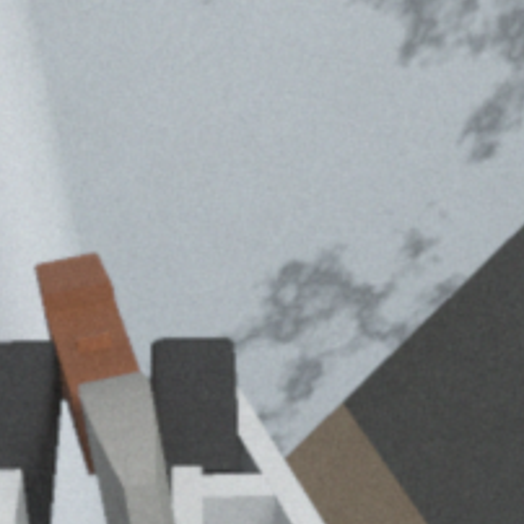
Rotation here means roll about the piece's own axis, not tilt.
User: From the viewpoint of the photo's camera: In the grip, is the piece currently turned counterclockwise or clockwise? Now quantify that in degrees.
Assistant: Counterclockwise, 9°
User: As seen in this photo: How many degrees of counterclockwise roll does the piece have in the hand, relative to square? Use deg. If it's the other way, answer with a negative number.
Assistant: 9
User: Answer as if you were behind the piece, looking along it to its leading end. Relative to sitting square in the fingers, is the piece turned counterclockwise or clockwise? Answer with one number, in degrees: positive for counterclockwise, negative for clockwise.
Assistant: 9
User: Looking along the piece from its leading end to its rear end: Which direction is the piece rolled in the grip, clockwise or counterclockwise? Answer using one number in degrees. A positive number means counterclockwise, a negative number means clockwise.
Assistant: -9
